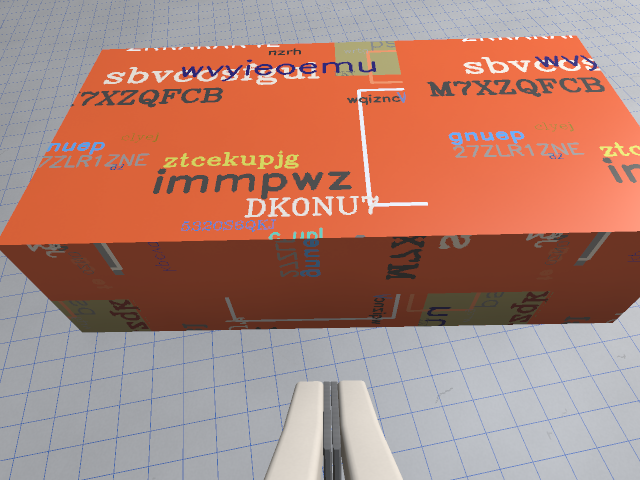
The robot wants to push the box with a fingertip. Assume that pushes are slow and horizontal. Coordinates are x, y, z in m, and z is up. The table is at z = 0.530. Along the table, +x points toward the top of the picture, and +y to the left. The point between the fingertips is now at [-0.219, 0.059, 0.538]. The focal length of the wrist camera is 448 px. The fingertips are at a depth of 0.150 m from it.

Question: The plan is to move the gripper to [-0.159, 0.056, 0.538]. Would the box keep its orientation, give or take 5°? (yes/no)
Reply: yes

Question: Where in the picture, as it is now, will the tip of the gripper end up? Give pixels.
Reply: [335, 250]

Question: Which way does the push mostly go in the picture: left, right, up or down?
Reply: up

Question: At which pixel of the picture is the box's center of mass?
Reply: [340, 177]

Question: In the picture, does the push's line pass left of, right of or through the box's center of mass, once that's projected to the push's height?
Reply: Through it

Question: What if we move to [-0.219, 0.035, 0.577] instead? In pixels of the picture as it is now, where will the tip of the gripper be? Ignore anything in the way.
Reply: [418, 343]

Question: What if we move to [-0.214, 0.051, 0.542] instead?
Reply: [353, 375]
